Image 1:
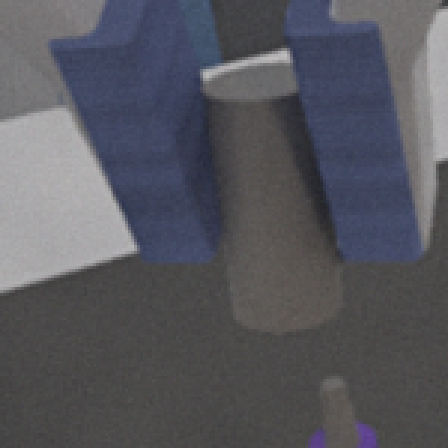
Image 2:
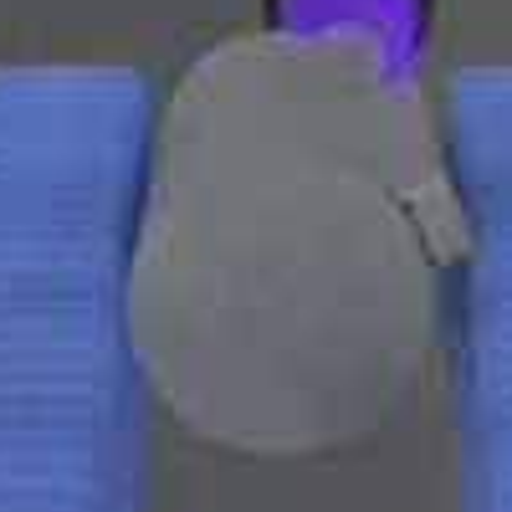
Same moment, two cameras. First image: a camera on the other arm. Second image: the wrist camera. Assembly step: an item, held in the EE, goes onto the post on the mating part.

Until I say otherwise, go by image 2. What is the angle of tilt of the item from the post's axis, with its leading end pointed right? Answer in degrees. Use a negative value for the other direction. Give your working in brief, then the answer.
Leading end at (278, 143)
30 mm back along its center line: (279, 296)
If it were straight, that would be at (259, 346)
The difference has a component of 17.9 px right
At about 20.96 px/mm, that's 17.9 / 20.96 = 0.9 mm
Its back end leans asin(0.9 / 30) = 2° that way, so its leading end points left
So: -2
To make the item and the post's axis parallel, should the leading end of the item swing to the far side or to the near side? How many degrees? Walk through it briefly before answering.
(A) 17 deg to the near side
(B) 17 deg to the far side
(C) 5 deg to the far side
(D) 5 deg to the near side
Leading end at (278, 143)
30 mm back along its center line: (279, 296)
If it were straight, that would be at (259, 346)
The difference has a component of 49.4 px to the near side
At about 20.01 px/mm, that's 49.4 / 20.01 = 2.5 mm
Its back end leans asin(2.5 / 30) = 5° that way, so its leading end points to the far side
So: D
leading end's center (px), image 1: (288, 308)
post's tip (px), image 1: (332, 383)
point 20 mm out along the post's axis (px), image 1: (311, 255)
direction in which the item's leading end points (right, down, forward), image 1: [0.11, 0.87, 0.48]
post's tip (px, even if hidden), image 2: (348, 97)
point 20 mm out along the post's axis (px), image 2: (350, 200)
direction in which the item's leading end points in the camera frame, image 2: [-0.01, -0.05, 1.00]
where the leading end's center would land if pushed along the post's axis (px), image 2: (283, 88)
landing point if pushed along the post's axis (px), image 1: (301, 381)
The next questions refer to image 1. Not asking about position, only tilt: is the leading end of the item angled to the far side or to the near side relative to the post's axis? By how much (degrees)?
4 deg to the near side
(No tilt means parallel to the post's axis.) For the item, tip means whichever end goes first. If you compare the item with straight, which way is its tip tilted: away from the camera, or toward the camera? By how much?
Toward the camera, 4 degrees
